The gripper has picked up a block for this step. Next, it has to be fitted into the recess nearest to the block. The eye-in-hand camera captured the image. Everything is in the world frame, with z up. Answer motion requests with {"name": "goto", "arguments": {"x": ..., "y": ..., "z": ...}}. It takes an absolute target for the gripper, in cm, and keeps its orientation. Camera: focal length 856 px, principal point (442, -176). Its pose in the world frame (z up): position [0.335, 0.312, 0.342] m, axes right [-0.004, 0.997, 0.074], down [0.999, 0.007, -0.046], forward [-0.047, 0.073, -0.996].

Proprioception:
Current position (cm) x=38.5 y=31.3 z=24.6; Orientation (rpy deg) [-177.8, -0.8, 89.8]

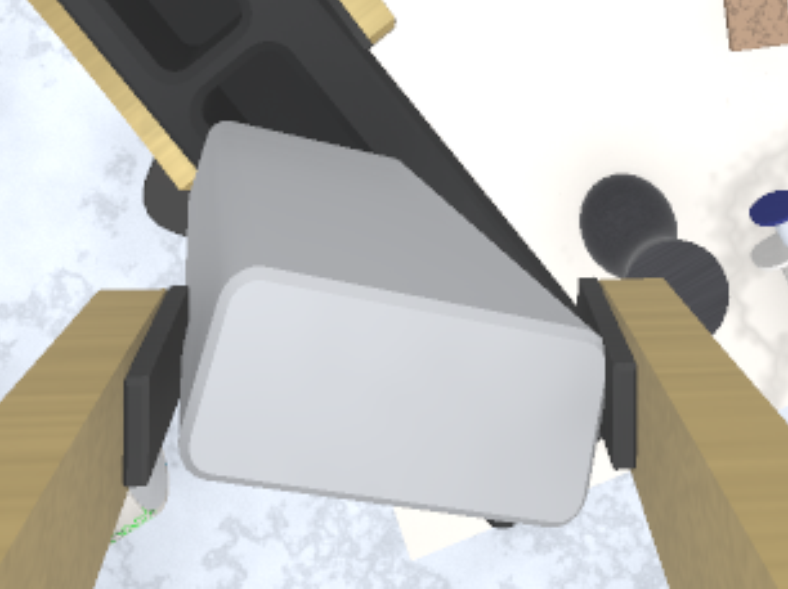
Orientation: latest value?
[-177.8, -0.8, 89.8]

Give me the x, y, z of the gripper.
x=38.5 y=31.3 z=24.6

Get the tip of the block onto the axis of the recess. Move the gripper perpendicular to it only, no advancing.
{"name": "goto", "arguments": {"x": 38.0, "y": 31.2, "z": 24.6}}

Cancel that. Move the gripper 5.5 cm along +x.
{"name": "goto", "arguments": {"x": 44.0, "y": 31.3, "z": 24.6}}
